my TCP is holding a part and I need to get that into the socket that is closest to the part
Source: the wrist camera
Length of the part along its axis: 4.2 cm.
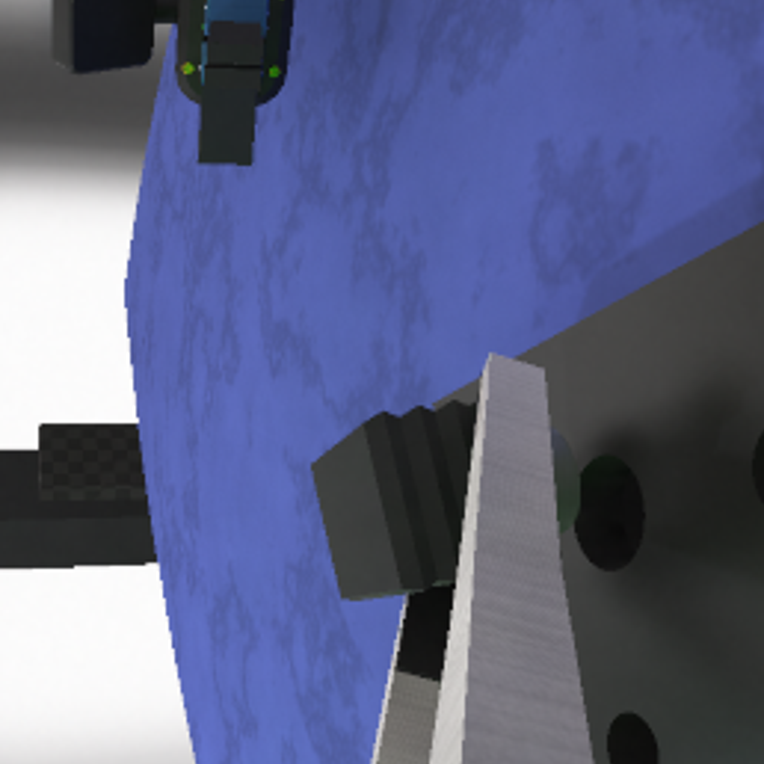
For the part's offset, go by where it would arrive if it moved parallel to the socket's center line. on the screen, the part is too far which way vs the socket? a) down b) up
b

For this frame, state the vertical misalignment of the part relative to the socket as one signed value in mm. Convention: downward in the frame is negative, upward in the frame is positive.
+7.5 mm

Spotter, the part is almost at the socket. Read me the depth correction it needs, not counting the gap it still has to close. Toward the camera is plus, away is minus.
+7.5 mm

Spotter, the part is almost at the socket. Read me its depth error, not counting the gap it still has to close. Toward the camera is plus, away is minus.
-7.5 mm

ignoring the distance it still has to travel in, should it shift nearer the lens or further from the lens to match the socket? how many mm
nearer the lens, 7.5 mm

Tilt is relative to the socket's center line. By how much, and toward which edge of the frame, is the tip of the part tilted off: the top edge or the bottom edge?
9° toward the top edge

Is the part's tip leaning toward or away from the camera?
It's leaning toward the camera.
